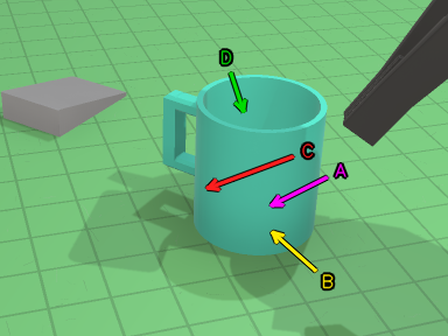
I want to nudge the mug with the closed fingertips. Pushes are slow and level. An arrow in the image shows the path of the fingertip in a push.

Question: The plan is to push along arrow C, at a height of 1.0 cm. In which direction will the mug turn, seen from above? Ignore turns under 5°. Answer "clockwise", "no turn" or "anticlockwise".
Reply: anticlockwise
